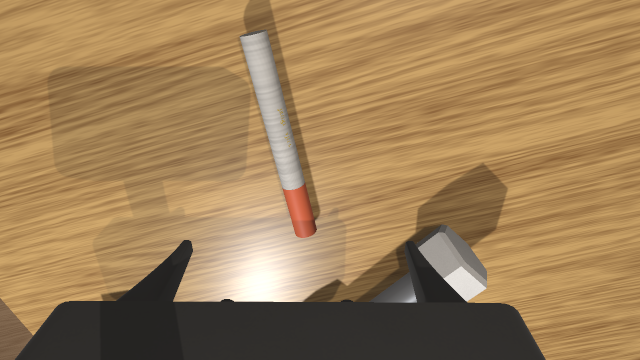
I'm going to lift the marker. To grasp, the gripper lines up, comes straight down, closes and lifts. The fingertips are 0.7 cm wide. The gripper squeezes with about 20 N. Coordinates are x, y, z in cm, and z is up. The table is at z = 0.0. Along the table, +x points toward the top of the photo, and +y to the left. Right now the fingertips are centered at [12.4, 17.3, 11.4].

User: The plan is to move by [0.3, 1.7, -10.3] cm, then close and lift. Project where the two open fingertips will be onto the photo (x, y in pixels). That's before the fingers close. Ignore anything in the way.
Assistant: [211, 143] and [350, 143]

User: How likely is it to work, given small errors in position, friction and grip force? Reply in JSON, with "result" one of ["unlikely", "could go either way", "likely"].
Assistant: {"result": "could go either way"}

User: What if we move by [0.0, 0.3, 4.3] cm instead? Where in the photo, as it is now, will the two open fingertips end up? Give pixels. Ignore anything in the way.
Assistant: [145, 327] and [420, 328]

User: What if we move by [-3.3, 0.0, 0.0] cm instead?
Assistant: [203, 304] and [397, 305]

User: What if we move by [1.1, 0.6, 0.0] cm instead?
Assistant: [174, 223] and [393, 224]

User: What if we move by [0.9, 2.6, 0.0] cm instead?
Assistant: [125, 227] and [342, 228]

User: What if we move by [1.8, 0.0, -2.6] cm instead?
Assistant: [202, 178] and [398, 179]

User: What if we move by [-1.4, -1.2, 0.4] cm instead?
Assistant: [223, 277] and [432, 278]

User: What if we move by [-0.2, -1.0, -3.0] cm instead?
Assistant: [231, 211] and [414, 212]

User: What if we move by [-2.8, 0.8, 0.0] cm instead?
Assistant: [182, 295] and [380, 296]
